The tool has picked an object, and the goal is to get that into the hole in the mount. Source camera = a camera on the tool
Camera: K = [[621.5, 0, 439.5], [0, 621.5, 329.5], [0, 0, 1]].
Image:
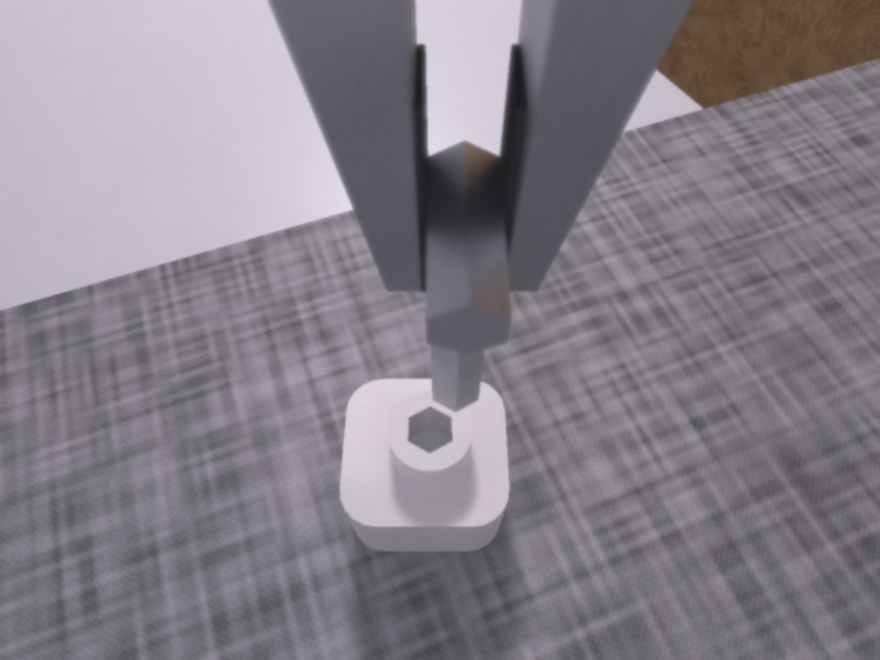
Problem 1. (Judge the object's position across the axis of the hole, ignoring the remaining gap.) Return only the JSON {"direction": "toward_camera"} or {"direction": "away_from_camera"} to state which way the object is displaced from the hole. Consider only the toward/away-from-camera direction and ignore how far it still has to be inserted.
{"direction": "away_from_camera"}
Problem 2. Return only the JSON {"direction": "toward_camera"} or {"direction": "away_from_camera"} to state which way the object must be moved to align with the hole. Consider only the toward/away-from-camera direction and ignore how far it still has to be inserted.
{"direction": "toward_camera"}
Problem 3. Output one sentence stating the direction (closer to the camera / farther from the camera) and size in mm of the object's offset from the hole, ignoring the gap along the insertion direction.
The object is 0.8 mm farther from the camera.
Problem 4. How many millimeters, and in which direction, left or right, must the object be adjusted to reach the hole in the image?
4.7 mm, left
